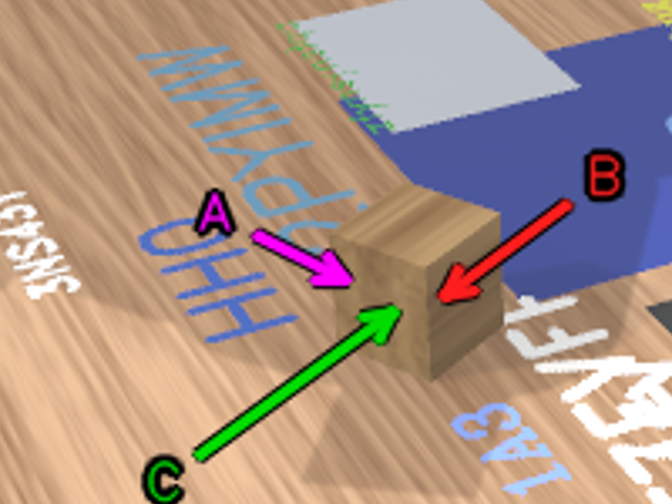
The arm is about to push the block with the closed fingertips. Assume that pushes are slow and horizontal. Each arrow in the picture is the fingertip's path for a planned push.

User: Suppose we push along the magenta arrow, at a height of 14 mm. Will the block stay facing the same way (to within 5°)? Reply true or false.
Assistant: false
